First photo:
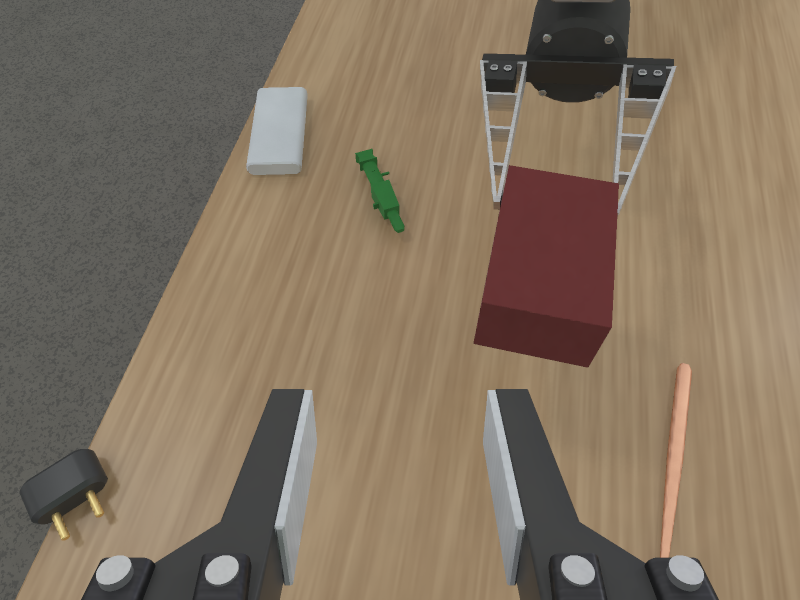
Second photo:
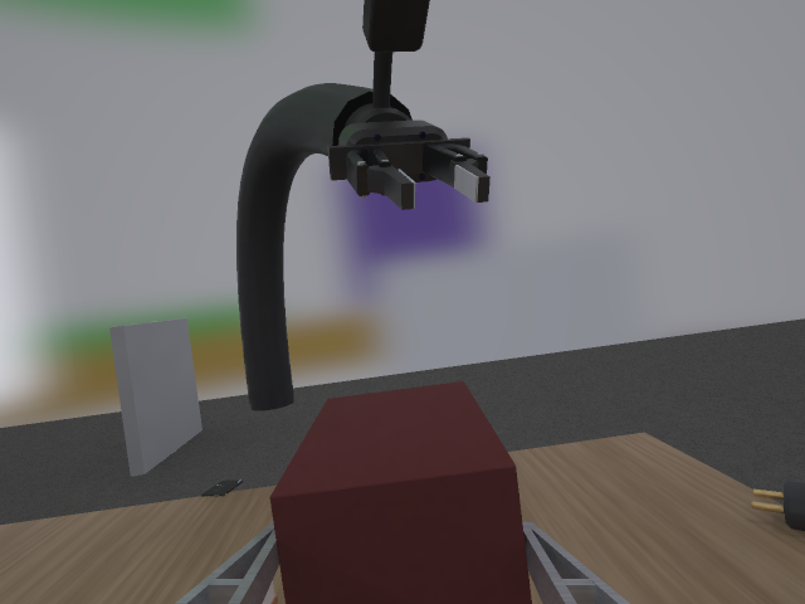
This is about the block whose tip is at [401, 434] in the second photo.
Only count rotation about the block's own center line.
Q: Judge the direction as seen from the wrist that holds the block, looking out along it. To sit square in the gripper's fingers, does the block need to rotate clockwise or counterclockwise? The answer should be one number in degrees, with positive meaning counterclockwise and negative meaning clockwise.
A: -7

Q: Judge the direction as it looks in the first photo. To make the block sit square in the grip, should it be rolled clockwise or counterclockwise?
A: Counterclockwise

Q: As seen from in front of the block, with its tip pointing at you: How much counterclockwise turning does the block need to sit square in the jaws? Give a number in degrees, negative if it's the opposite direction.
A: 7
